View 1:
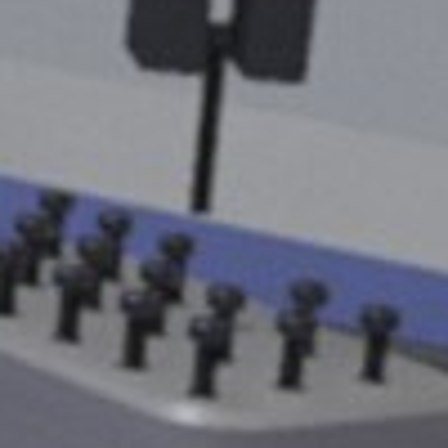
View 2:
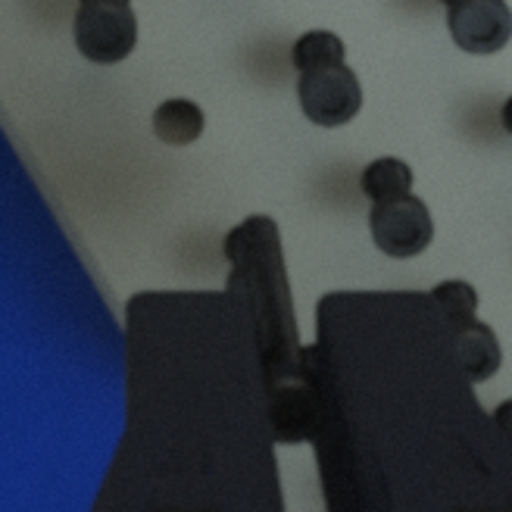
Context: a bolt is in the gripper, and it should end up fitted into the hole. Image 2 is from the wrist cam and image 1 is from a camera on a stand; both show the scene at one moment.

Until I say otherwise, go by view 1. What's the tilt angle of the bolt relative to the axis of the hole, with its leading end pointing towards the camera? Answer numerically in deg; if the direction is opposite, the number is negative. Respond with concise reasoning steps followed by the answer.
If it were straight, the bolt would be seen about 79° from end-on
It's seen about 79° from end-on
Its tail end leans 79 - 79 = 0°
Answer: 0
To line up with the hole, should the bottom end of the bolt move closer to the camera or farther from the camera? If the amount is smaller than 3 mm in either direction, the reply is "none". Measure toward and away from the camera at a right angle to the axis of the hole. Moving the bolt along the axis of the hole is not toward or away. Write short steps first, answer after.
View 1: leading end at x=199, y=213, hole at x=235, y=327
View 2: leading end at x=258, y=230, hole at x=178, y=121
Let g be the gap along the axis, d the offset away from view 1's camera, and s the offset to the right in view 1
s ≈ -5.6 mm
In view 1 it looks 12.7 mm out along the axis: 0.98 g + 0.22 d = 12.7
In view 2 it looks 8.2 mm out along the axis: 0.44 g + 0.85 d - 0.27 s = 8.2
Solving: g = 12.7 mm, d = 1.3 mm
Answer: none
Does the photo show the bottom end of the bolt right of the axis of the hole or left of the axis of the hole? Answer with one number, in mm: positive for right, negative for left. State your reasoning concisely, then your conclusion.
Leading end at x=199, y=213, hole at x=235, y=327
Gap along the axis ≈ 12.8 mm
Pushed straight in, it lands at x=188, y=320
Its miss has a component of 47.9 px left
Scale that way ≈ 8.54 px/mm
Offset = 47.9 / 8.54 = 5.6 mm
Answer: -5.6
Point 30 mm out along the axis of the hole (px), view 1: x=263, y=73
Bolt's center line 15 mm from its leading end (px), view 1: x=213, y=85
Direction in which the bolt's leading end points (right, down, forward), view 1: [-0.12, 0.95, 0.29]
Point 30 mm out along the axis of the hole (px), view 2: x=199, y=335
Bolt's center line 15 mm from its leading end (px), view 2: x=278, y=348
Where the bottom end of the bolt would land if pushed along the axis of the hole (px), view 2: x=244, y=148
